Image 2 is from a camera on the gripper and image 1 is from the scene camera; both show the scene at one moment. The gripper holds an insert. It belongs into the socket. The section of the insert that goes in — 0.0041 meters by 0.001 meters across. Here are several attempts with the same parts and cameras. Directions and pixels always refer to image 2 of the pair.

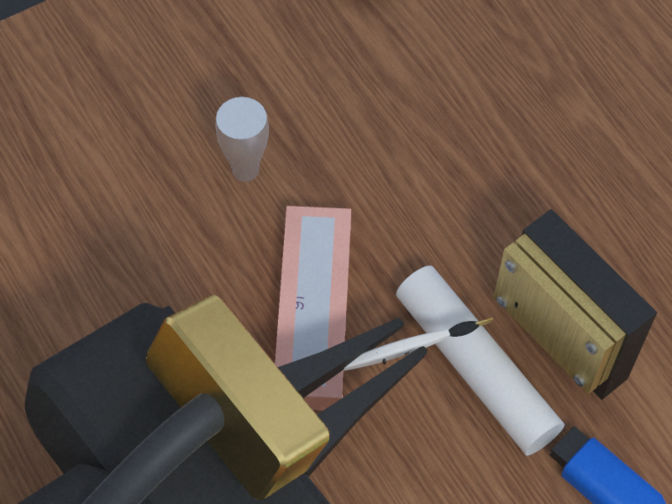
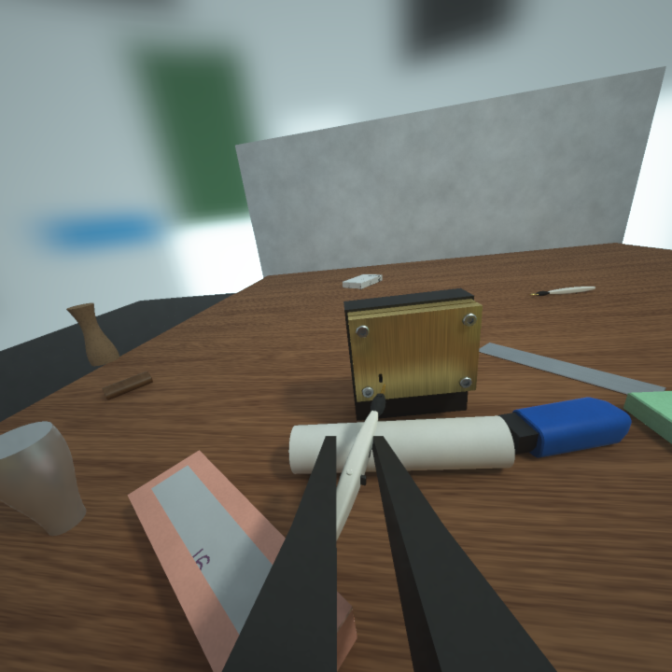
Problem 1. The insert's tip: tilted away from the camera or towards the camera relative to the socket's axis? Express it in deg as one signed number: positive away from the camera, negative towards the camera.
+6
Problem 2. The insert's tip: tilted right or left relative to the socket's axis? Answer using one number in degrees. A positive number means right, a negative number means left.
+18
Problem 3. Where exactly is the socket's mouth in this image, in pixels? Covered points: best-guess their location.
x=380, y=378
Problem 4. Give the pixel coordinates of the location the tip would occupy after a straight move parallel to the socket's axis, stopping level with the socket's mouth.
x=379, y=371

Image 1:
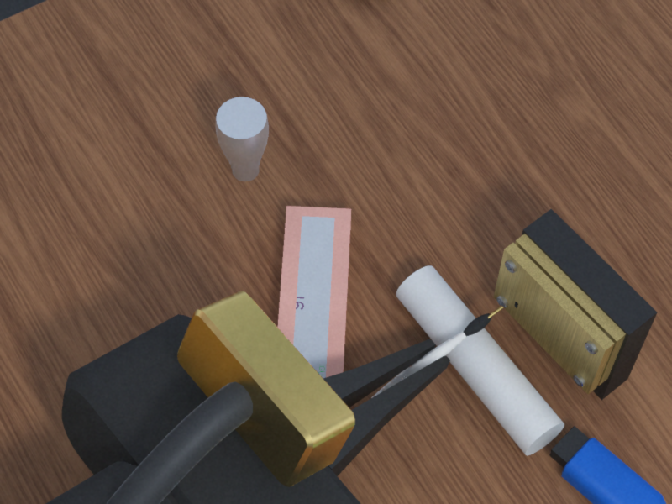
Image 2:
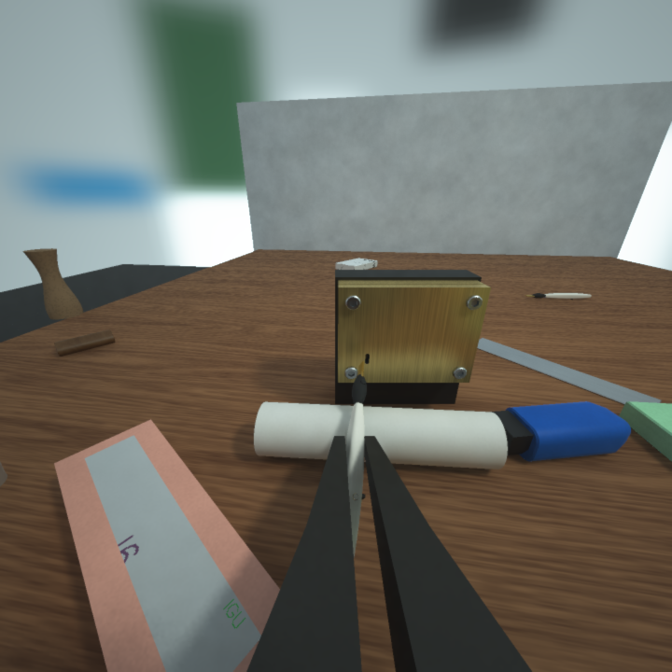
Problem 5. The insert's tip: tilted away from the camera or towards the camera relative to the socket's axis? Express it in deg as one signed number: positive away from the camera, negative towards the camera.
-18
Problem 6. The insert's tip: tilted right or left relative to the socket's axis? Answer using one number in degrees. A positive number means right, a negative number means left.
+11
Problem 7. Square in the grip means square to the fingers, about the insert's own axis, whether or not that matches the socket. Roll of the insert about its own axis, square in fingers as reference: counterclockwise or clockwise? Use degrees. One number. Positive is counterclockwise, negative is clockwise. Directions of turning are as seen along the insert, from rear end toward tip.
-23
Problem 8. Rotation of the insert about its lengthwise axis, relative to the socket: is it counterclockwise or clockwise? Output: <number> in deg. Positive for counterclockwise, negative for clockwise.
-24
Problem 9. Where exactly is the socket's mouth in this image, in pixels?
x=367, y=358
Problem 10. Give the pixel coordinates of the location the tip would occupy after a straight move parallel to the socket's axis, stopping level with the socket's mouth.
x=360, y=358

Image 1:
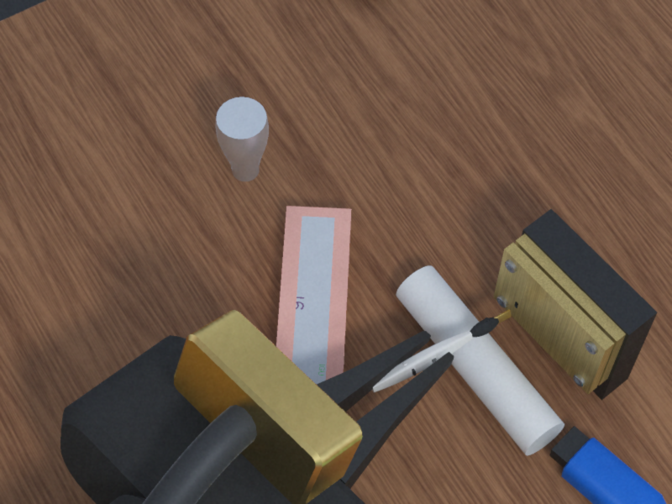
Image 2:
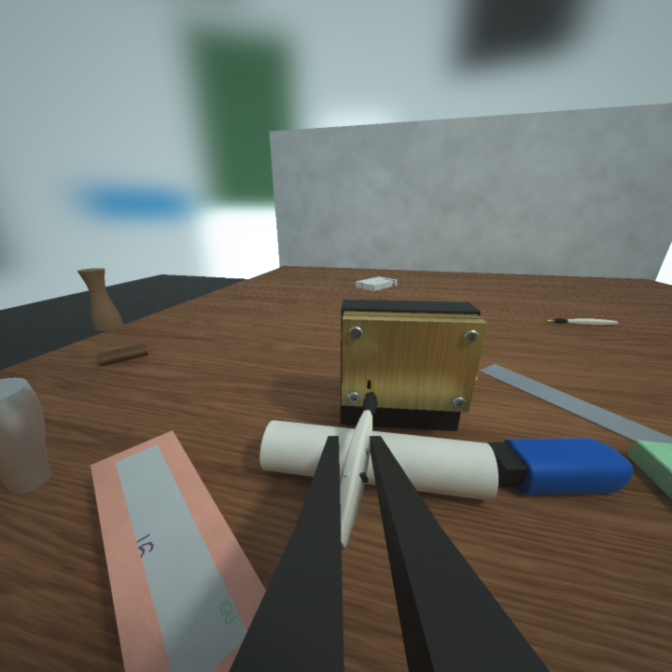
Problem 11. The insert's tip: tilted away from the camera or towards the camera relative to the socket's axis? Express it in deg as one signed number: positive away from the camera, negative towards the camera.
+1
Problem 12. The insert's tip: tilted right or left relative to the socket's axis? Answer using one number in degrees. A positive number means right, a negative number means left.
+9
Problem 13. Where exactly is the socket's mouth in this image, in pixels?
x=369, y=384
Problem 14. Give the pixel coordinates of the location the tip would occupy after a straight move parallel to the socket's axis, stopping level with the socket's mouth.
x=373, y=379

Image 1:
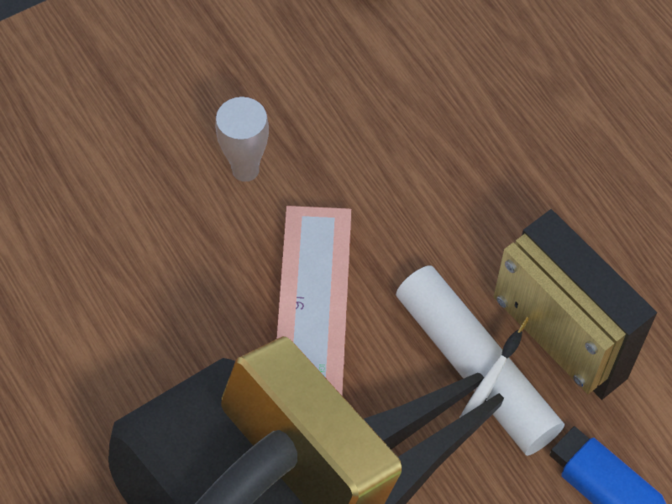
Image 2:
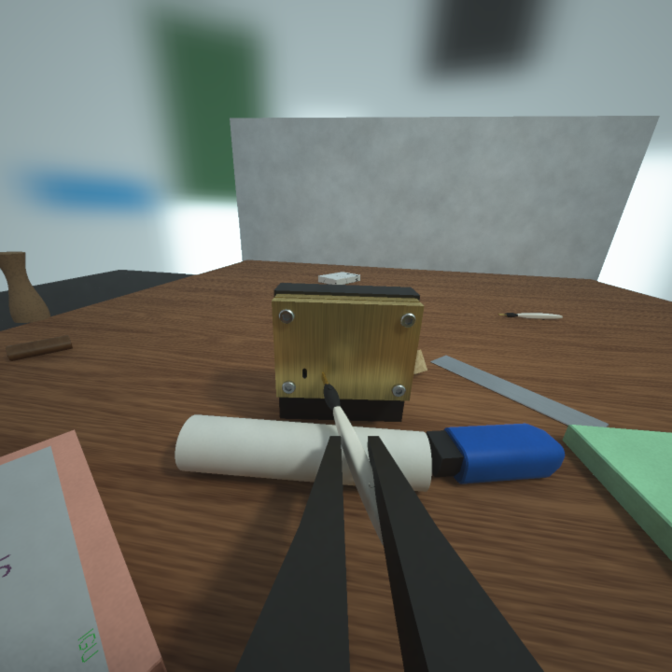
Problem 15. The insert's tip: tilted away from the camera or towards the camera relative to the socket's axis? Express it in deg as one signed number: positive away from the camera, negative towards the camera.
-9
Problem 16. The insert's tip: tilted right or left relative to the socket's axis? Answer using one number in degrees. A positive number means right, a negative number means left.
-19
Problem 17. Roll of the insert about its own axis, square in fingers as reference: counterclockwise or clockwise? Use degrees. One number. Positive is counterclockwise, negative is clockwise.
-5
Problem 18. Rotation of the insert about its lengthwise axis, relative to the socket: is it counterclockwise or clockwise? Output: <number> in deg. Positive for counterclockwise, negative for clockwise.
-1
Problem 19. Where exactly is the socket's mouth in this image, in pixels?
x=304, y=373
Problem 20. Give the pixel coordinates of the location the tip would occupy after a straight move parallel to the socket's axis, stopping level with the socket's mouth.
x=322, y=375
